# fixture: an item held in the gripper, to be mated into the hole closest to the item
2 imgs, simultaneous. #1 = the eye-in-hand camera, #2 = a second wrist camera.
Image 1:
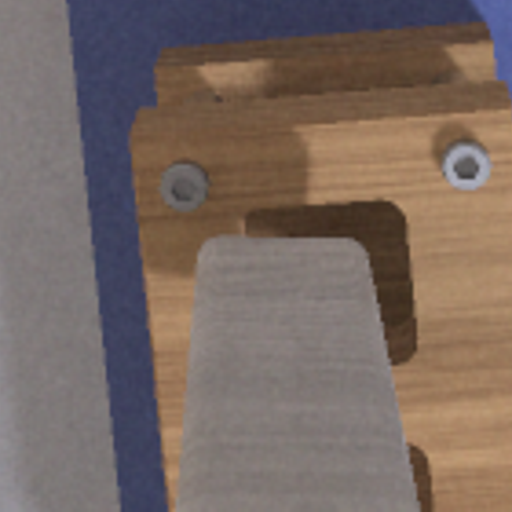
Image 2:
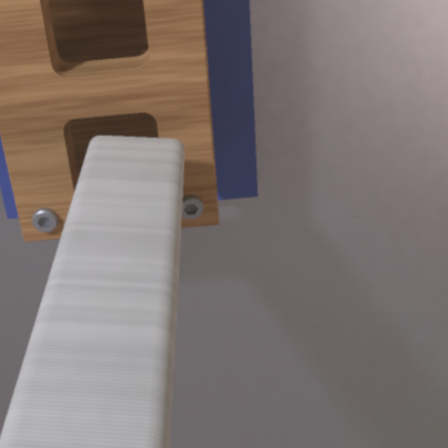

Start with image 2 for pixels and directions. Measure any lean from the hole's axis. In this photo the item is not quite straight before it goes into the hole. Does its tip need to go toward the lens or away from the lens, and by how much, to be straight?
Away from the lens, 4°
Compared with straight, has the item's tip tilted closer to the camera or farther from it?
Closer to the camera.
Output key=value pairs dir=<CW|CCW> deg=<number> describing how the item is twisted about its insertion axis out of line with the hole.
dir=CW deg=7
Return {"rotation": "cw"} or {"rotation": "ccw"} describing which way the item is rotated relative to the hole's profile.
{"rotation": "cw"}
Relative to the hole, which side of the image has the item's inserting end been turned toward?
Right
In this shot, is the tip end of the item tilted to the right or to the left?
It's tilted to the right.
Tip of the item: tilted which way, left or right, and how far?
3° to the right
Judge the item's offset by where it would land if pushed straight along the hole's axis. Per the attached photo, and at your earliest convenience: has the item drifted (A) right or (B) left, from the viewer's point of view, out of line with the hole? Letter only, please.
A
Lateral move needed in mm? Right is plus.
-4.5 mm
